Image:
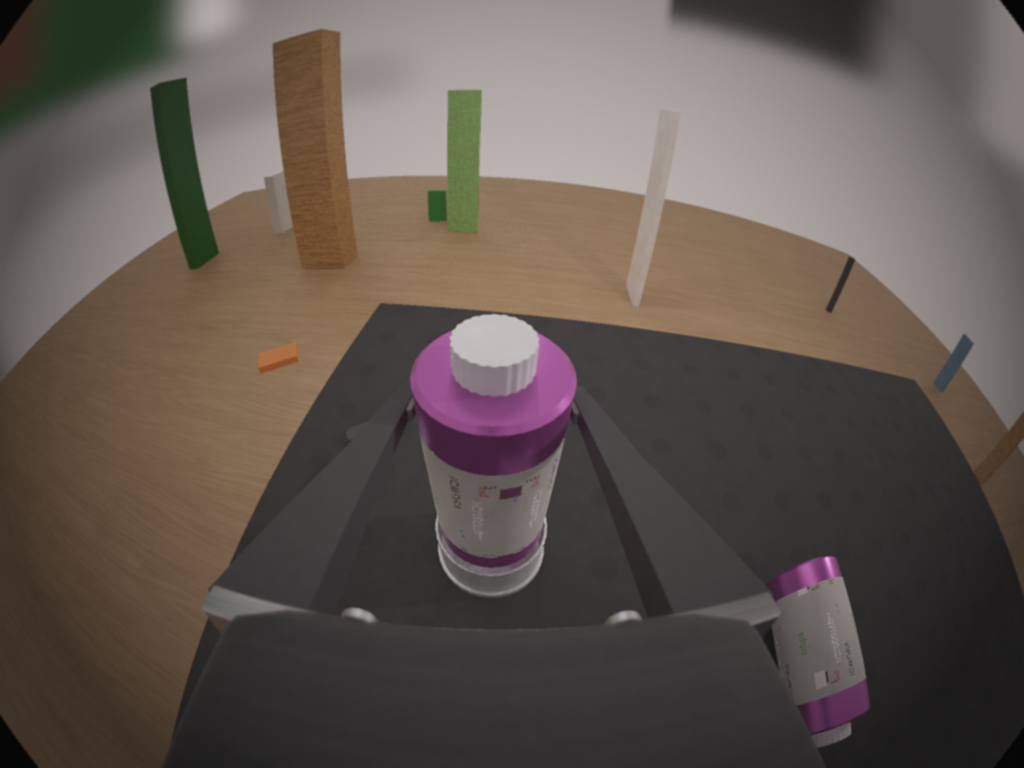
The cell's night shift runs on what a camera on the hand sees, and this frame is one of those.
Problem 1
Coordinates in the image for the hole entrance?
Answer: [491, 523]
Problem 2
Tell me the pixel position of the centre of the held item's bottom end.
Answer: [491, 522]
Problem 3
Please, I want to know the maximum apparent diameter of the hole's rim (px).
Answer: 107
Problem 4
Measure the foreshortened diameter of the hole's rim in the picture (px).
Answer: 93
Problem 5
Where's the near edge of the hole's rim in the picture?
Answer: [491, 573]
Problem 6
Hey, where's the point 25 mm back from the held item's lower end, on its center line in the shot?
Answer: [491, 500]
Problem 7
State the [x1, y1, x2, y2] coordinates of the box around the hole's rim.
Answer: [437, 479, 544, 573]
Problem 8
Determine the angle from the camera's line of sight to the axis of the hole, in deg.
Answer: 26.6
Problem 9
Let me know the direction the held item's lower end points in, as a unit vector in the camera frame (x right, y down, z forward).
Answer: [-0.06, 0.74, 0.67]
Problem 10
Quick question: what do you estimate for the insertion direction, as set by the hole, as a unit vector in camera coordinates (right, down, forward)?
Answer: [-0.06, 0.74, 0.67]
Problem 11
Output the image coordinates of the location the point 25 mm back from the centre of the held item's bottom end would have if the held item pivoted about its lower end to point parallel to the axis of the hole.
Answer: [491, 500]
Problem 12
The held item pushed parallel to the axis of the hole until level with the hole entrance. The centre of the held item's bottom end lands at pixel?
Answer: [491, 527]
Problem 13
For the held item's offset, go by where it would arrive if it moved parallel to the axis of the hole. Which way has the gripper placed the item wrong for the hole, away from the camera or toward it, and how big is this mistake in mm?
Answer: Toward the camera, 2.7 mm.
